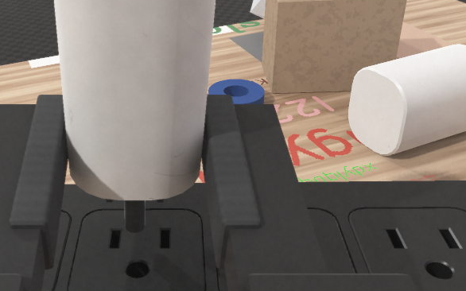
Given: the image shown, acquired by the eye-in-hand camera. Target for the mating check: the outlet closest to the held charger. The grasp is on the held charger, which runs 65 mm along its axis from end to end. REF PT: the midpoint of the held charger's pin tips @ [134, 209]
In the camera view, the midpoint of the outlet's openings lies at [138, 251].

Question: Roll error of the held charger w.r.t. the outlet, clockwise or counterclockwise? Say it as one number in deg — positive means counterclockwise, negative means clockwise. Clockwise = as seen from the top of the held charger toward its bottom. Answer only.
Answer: 3
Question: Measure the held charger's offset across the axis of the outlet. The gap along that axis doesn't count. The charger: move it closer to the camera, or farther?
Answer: Closer
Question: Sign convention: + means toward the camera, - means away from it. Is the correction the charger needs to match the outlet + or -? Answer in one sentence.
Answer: The correction is +.
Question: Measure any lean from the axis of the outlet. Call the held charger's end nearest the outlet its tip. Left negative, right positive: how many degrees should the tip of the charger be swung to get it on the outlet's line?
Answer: 3°
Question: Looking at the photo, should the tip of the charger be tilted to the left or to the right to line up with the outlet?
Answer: To the right.
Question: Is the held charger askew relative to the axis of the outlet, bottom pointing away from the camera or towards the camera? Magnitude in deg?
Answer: 7° away
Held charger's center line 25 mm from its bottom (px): [134, 128]
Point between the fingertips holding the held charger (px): [134, 116]
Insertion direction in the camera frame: [0.05, 0.86, 0.51]
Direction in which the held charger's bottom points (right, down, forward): [0.00, 0.79, 0.62]
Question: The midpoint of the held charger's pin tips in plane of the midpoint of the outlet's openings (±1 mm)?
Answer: No
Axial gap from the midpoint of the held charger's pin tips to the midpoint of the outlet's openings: 9.1 mm
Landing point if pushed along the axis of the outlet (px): [136, 237]
